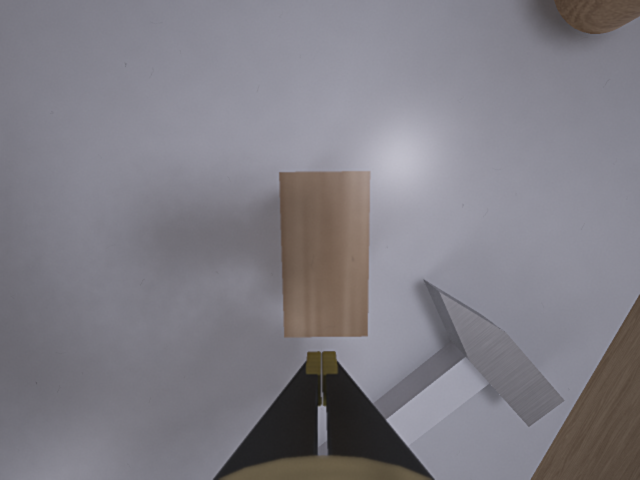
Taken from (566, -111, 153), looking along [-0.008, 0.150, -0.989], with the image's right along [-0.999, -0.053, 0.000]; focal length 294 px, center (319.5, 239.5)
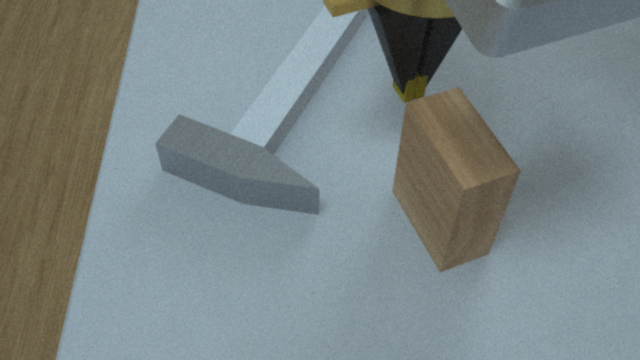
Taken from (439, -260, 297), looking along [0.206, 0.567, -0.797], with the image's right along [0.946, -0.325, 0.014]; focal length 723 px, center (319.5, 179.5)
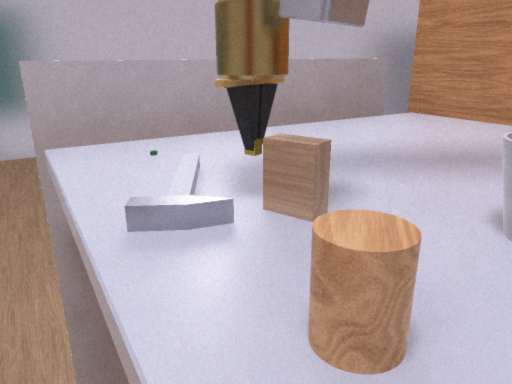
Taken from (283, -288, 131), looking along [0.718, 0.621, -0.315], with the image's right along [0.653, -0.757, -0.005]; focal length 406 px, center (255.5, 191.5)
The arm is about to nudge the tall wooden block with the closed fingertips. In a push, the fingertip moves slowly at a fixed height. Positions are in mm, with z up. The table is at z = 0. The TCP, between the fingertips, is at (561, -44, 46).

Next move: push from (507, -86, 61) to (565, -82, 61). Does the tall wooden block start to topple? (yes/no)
yes

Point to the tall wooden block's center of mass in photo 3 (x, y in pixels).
(295, 176)
